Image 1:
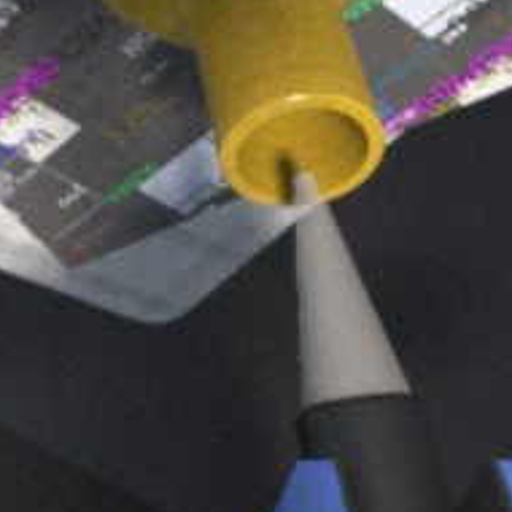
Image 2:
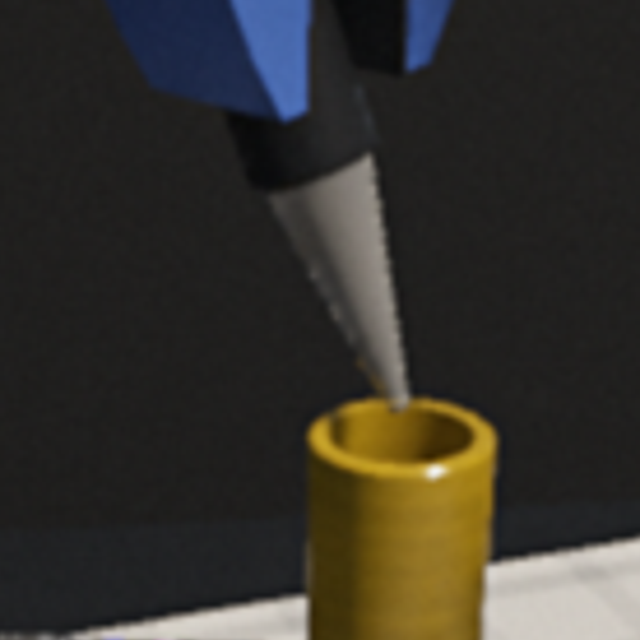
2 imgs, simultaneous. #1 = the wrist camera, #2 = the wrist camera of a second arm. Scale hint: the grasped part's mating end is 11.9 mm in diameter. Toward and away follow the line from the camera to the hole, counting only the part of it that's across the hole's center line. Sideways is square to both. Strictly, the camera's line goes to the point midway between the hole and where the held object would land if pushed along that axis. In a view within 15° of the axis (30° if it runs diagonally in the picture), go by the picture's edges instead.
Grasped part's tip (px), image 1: (303, 176)
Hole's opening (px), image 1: (302, 154)
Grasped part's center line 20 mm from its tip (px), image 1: (341, 338)
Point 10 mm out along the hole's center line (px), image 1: (319, 216)
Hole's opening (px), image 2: (401, 434)
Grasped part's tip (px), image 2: (398, 408)
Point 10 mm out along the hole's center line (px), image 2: (404, 349)
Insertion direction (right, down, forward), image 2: [0.02, 0.87, 0.49]
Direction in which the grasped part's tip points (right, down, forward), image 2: [0.35, 0.89, 0.30]
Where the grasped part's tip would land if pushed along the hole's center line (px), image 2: (397, 432)
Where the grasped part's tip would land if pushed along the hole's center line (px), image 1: (299, 158)

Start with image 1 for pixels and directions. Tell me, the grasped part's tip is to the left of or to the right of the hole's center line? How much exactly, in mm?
0.4 mm left

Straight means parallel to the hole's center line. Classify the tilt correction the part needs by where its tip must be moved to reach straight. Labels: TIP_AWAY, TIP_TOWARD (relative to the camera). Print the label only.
TIP_AWAY
